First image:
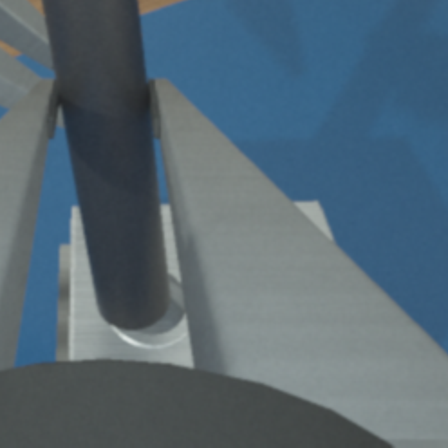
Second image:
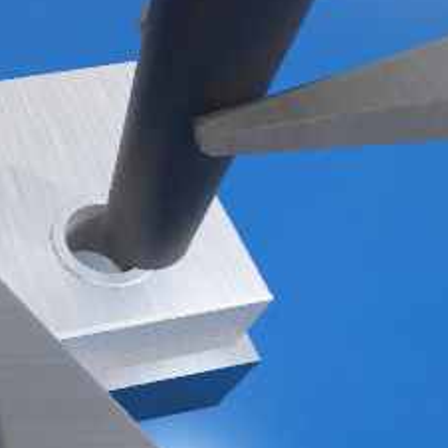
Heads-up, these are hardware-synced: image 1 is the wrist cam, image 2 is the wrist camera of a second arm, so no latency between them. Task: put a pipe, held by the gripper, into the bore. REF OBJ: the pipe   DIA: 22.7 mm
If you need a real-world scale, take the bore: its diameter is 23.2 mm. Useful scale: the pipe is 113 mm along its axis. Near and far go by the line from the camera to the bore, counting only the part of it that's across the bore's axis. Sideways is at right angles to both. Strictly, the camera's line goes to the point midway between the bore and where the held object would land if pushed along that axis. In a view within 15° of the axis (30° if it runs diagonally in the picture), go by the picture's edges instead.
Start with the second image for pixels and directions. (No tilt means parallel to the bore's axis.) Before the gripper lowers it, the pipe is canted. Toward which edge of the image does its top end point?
Left

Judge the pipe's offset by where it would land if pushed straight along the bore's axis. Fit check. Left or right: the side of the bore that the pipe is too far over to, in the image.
Right

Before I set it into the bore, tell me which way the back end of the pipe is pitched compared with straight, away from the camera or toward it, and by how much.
Toward the camera by 11°

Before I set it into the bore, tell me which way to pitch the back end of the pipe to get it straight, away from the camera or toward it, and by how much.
Away from the camera by 11°

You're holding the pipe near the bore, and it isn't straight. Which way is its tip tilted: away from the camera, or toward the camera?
away
